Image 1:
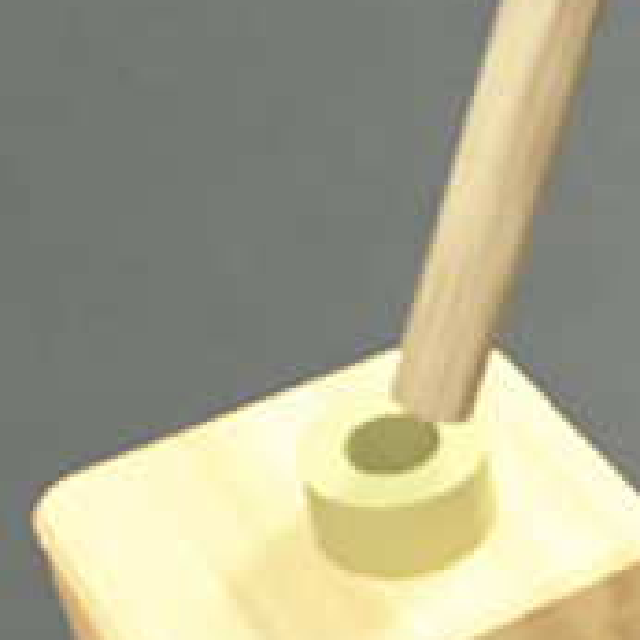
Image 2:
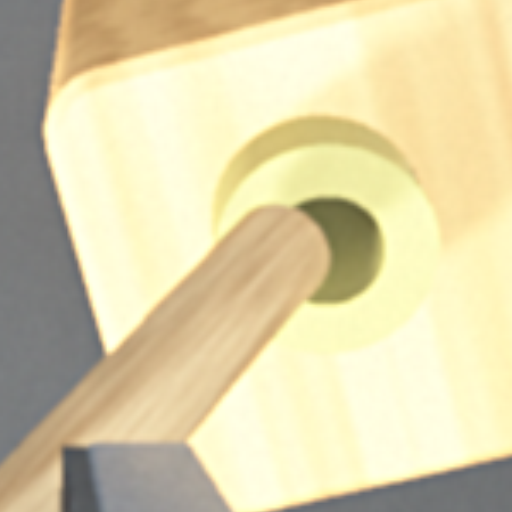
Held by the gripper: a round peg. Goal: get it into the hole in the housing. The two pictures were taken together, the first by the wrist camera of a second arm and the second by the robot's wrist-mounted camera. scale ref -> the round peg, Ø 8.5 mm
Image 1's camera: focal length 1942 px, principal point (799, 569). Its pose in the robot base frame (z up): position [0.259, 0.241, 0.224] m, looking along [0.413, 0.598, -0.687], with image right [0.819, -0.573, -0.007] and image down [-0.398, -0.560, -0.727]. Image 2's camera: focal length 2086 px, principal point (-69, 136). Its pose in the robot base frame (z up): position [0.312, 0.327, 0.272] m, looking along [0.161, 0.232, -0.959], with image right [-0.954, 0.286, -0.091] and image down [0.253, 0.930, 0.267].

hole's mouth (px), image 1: (391, 443)
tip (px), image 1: (431, 402)
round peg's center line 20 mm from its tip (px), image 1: (488, 215)
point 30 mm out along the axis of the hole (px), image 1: (340, 182)
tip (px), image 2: (280, 250)
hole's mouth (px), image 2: (327, 251)
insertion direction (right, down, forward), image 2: [0.09, -0.27, 0.96]
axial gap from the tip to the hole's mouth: 5.3 mm
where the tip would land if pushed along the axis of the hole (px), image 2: (276, 230)
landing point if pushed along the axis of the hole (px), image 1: (438, 444)
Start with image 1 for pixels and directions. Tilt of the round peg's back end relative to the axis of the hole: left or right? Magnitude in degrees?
24° right
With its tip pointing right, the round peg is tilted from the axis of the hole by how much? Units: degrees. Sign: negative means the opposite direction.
-24
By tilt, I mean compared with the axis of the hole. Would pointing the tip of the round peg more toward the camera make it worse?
Yes
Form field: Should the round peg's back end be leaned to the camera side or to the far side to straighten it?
The back end should be leaned 10° to the camera side.
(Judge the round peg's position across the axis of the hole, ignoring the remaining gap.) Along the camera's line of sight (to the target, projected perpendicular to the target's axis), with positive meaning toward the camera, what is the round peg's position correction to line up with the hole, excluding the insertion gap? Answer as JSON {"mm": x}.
{"mm": -1.4}
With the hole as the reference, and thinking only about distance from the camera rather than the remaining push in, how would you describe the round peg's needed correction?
Further from the camera
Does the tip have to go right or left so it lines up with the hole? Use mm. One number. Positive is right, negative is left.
-4.5
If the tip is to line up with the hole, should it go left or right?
left
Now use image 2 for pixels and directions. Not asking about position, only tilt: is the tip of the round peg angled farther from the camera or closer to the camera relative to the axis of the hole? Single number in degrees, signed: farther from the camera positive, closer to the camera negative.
-1
